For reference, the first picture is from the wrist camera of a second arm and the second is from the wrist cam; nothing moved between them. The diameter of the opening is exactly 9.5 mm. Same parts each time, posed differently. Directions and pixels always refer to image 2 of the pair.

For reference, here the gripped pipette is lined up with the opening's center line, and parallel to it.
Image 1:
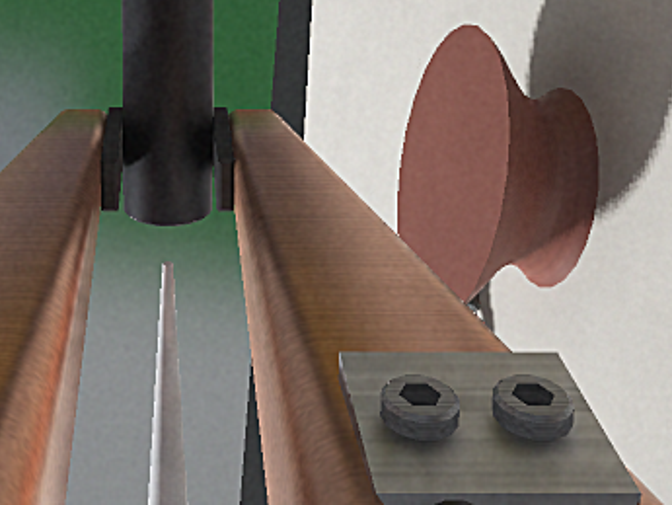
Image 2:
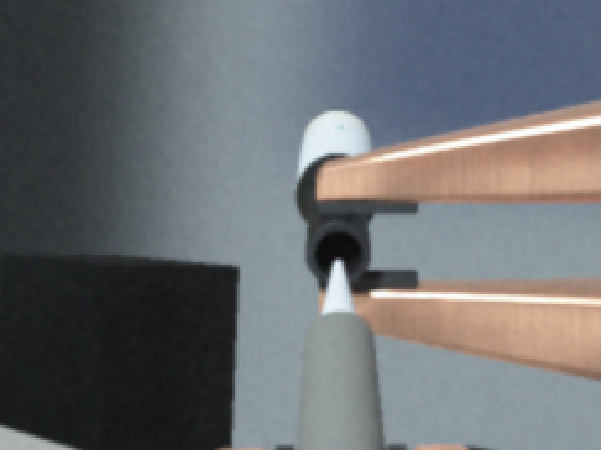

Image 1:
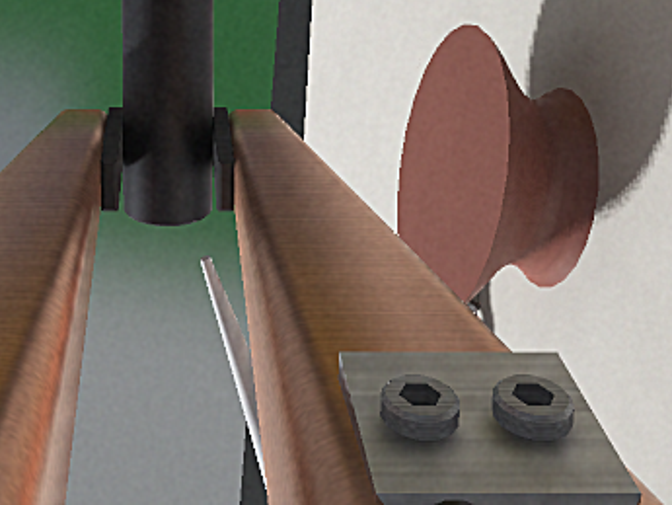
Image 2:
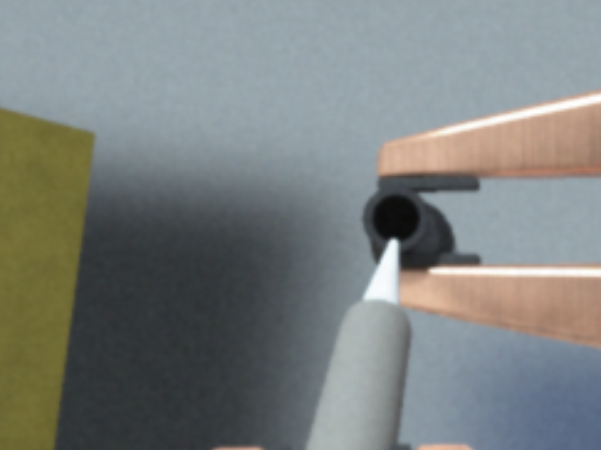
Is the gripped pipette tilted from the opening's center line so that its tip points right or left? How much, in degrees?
0°

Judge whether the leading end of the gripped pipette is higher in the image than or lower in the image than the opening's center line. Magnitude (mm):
Lower, 5.5 mm
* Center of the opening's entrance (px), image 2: (395, 218)
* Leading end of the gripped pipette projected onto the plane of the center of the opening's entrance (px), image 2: (396, 246)
